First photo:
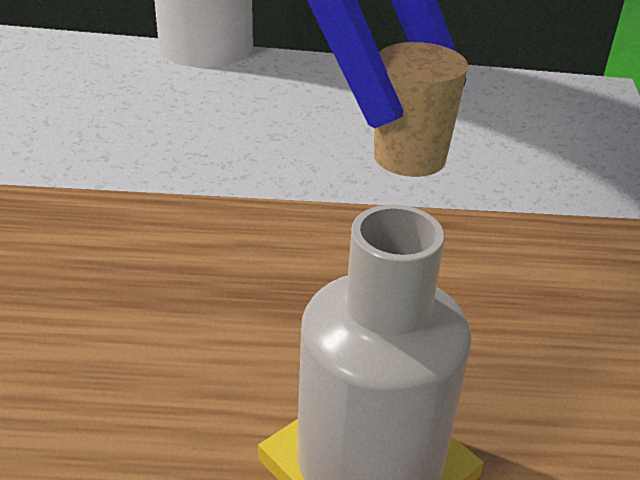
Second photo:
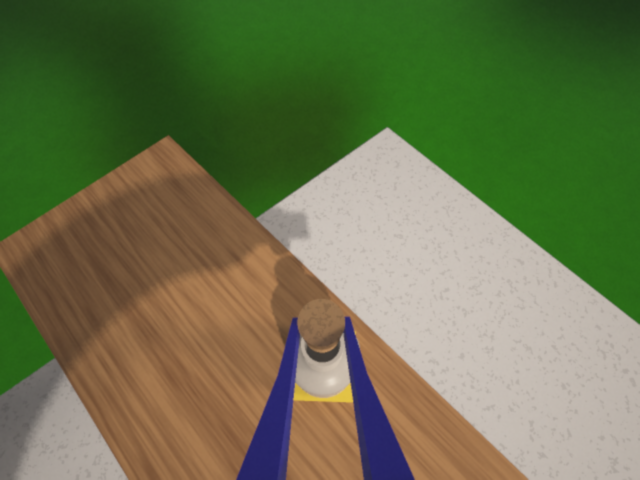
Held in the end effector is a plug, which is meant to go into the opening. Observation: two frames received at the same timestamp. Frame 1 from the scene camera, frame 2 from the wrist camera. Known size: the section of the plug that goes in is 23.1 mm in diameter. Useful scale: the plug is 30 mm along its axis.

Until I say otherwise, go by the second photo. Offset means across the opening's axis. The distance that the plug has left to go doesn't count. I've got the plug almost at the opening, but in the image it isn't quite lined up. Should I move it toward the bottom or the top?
bottom
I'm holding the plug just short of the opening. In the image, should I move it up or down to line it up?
down
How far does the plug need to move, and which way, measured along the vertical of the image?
0.8 mm toward the bottom
